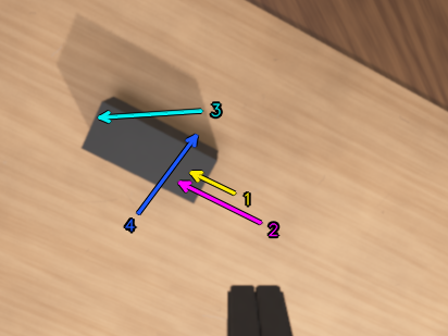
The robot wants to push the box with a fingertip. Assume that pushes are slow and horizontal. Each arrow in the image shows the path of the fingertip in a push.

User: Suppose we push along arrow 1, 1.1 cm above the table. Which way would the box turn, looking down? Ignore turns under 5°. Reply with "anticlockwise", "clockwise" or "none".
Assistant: none
